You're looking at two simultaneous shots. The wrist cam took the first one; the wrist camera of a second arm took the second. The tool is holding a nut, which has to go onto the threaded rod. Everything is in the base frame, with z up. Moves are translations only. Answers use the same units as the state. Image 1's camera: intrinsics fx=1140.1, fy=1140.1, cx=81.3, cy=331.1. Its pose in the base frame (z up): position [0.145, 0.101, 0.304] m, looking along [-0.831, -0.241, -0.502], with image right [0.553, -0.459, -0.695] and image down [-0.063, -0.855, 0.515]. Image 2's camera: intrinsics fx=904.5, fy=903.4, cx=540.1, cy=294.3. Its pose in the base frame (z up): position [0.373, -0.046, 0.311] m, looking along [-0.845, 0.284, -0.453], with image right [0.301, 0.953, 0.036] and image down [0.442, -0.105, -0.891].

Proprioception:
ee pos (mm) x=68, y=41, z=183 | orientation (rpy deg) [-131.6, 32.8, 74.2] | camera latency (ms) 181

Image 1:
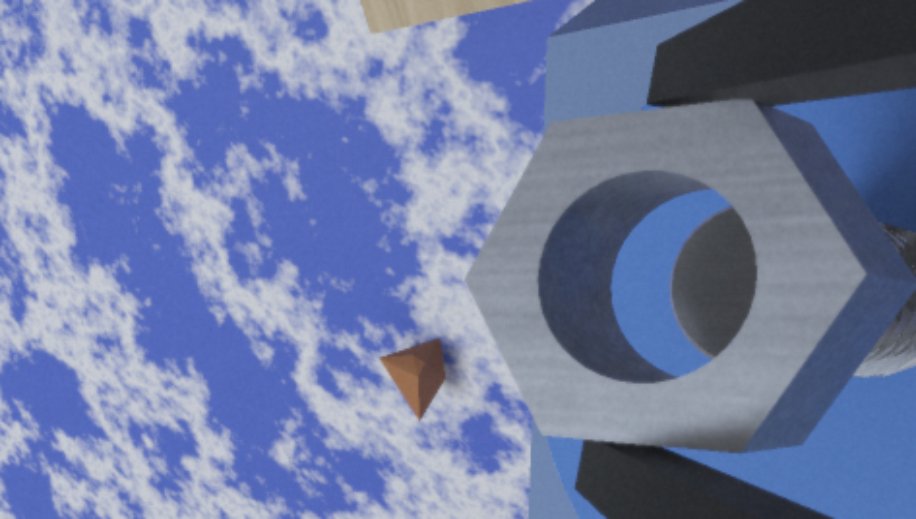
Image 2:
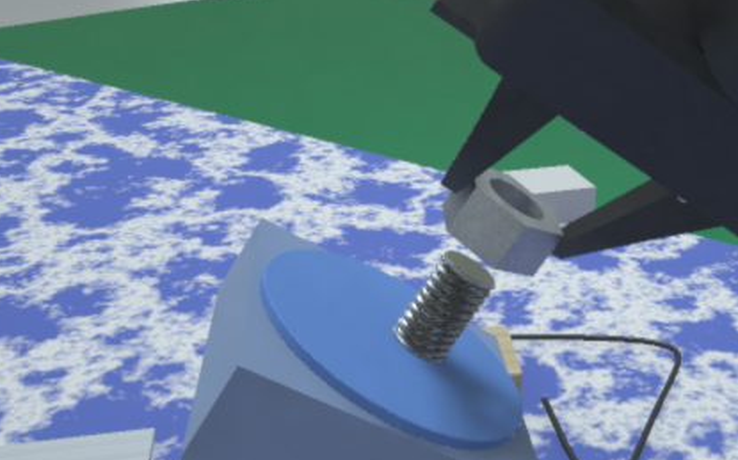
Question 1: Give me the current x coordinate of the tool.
68
